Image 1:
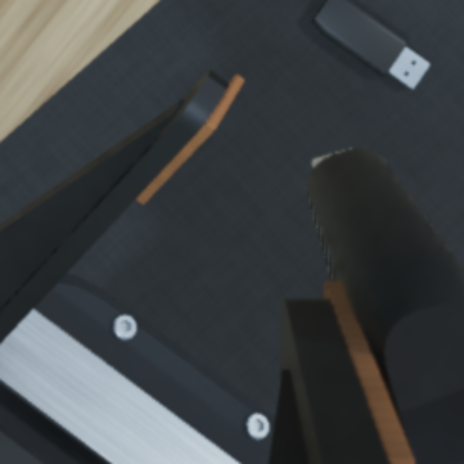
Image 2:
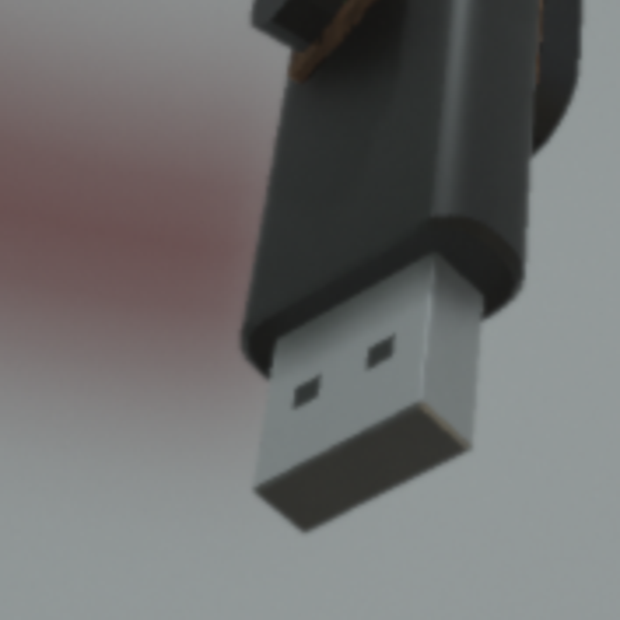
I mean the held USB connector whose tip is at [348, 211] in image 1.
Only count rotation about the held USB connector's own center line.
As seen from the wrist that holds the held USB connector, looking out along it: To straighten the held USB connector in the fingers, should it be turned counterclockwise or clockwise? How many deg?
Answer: clockwise, 16°
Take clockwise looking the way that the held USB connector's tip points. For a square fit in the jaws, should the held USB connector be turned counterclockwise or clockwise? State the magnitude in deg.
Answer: clockwise, 16°
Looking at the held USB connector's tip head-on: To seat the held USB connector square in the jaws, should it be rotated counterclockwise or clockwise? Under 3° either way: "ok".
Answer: counterclockwise
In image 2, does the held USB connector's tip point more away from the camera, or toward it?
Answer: toward
